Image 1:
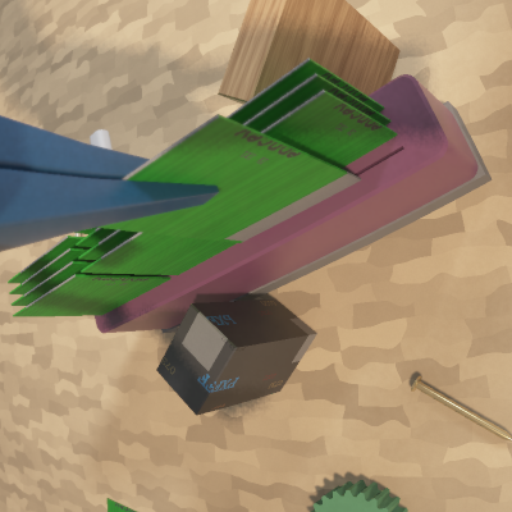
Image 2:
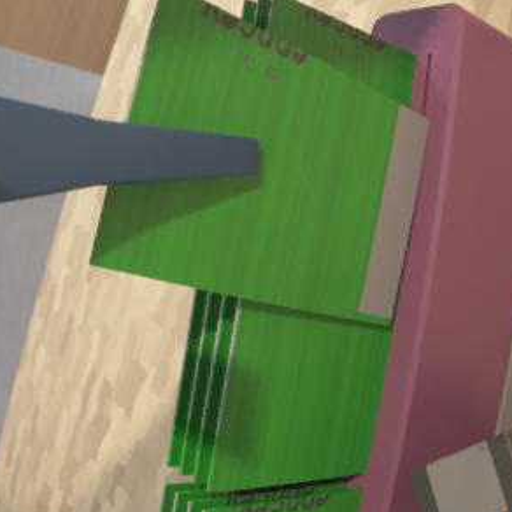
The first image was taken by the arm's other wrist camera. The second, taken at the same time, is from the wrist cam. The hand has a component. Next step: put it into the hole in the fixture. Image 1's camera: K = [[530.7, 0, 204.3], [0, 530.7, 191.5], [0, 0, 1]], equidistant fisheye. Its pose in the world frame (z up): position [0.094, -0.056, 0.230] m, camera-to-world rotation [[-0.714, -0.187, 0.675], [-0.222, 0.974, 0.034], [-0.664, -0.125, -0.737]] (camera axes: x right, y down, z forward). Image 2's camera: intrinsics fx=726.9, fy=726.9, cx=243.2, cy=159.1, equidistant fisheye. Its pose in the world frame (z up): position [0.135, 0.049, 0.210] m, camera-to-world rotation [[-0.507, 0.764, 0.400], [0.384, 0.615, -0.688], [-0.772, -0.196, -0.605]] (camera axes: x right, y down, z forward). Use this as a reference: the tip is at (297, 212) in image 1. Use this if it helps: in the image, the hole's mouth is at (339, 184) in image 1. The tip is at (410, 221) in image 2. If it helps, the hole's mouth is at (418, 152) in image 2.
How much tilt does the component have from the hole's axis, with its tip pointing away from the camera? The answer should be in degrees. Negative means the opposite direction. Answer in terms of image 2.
0.9
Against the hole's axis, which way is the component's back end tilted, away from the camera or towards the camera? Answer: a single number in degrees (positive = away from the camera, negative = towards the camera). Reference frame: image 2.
-0.9
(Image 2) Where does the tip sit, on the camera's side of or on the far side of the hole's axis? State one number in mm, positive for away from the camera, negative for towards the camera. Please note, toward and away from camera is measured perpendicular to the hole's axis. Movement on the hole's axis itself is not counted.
-6
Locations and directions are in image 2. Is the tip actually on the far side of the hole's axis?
No
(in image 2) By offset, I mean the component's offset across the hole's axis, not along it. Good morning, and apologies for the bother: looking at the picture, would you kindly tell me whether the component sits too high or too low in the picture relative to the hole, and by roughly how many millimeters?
Too low, by 18 mm
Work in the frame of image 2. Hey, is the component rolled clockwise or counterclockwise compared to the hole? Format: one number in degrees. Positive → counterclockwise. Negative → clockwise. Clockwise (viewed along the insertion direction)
0.0
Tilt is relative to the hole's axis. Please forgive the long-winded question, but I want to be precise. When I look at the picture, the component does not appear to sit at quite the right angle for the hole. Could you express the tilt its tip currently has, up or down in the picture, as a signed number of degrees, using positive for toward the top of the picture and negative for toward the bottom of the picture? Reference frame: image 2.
-4.8°
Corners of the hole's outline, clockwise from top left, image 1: (282, 214), (400, 147), (401, 150), (283, 217)
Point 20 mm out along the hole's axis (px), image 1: (311, 176)
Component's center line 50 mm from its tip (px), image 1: (218, 194)
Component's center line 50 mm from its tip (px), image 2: (270, 170)
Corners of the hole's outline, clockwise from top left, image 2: (427, 57), (431, 57), (406, 251), (402, 251)
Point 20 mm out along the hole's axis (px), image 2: (368, 135)
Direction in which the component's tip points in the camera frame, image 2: [0.74, 0.27, 0.62]
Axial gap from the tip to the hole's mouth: 2 mm
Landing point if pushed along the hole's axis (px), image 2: (415, 222)
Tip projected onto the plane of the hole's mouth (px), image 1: (301, 213)
